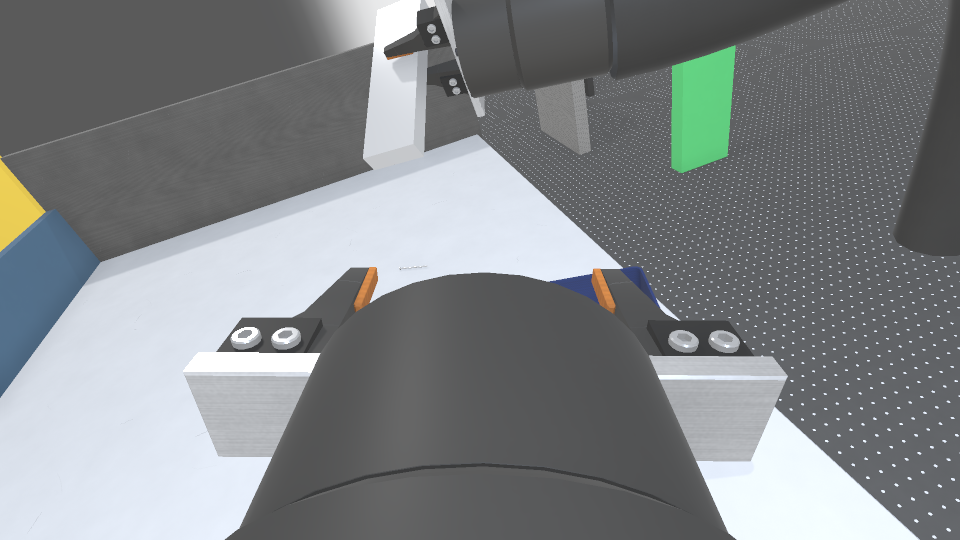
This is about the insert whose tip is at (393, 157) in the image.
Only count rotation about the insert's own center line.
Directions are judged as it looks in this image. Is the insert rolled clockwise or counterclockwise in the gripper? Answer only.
counterclockwise
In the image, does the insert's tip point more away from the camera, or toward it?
toward
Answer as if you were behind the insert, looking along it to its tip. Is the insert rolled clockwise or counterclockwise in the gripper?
clockwise
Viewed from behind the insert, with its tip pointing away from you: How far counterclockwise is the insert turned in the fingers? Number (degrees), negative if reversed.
-7
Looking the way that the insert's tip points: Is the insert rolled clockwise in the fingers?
yes
